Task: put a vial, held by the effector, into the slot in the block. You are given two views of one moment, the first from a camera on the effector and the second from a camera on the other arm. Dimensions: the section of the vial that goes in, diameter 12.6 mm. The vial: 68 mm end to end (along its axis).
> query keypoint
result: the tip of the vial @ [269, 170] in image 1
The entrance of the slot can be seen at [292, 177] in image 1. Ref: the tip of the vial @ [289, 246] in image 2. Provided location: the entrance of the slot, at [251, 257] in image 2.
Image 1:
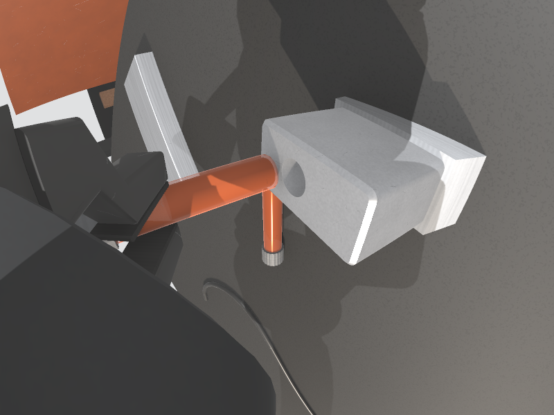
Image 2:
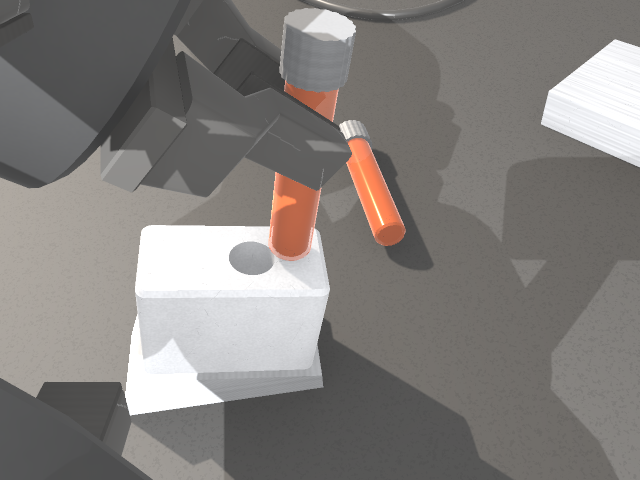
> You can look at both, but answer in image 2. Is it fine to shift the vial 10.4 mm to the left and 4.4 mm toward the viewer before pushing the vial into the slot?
Yes. It's already straight, so go ahead.
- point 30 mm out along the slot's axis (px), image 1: [206, 205]
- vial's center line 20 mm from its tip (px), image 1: [217, 187]
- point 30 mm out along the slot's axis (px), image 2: [259, 177]
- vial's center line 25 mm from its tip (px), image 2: [298, 180]
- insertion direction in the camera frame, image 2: [-0.14, 0.70, 0.70]
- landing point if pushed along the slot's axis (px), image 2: [288, 251]
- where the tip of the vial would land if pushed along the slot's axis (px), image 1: [274, 169]
